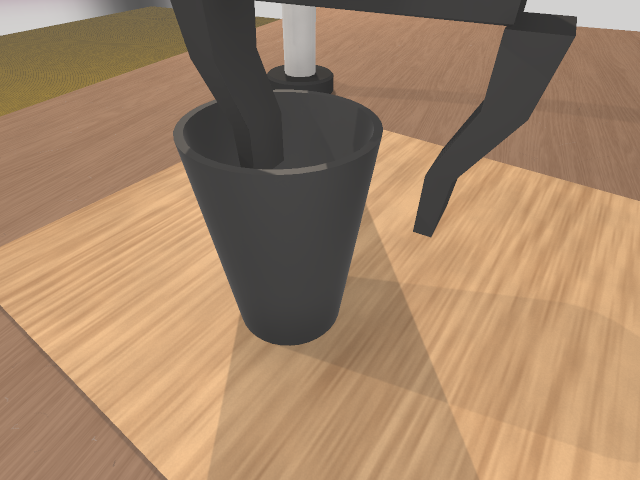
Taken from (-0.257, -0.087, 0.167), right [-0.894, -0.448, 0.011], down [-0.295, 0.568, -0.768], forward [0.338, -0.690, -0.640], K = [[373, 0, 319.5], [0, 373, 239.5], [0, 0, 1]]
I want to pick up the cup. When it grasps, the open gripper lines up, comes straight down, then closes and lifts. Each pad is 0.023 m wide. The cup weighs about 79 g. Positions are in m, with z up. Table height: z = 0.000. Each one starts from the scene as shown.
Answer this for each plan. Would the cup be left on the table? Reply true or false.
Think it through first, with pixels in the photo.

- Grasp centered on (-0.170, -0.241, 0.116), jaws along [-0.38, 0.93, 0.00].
Open fingertips: (288, 103) and (307, 55)
Their height above the table: 0.116 m
Way in: clear.
Between the pads: nothing. They close 0.008 m short of it.
Answer: true

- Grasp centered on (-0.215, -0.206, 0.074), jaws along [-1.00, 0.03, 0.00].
Open fingertips: (284, 197) and (438, 246)
Their height above the table: 0.074 m
Way in: clear.
The fingers overlap it by 0.034 m from their tips.
Width at the pads: 0.008 m
Once gripped, the pads press on it about 10° from head-on.
Weight: about 79 g
Center of mass: (286, 234), 0.036 m horizontally from the middle of where it's gripped
The pads can hold that.
Answer: false

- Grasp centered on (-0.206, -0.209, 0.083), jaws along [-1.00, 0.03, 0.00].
Open fingertips: (270, 170) and (421, 215)
Their height above the table: 0.083 m
Way in: clear.
The fingers overlap it by 0.025 m from their tips.
Width at the pads: 0.006 m
Once gripped, the pads press on it about 5° from head-on.
Weight: about 79 g
Center of mass: (286, 234), 0.037 m horizontally from the middle of where it's gripped
The pads can hold that.
Answer: false

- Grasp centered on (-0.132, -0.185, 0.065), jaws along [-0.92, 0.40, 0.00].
Open fingertips: (147, 179) and (209, 247)
Their height above the table: 0.065 m
Way in: a finger hits the cup at (184, 152).
Answer: true

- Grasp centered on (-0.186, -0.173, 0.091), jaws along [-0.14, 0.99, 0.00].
Open fingertips: (191, 273) and (286, 163)
Their height above the table: 0.091 m
Way in: clear.
The fingers overlap it by 0.017 m from their tips.
Width at the pads: 0.006 m
Once gripped, the pads press on it about 5° from head-on.
Weight: about 79 g
Center of mass: (286, 234), 0.037 m horizontally from the middle of where it's gripped
The pads can hold that.
Answer: false
